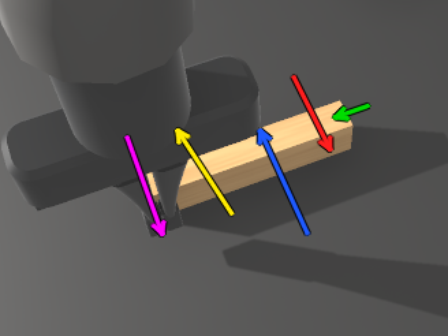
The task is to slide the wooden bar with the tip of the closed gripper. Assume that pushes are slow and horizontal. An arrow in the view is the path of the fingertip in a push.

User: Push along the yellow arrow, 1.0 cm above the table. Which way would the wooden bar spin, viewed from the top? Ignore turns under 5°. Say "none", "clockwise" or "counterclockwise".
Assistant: clockwise
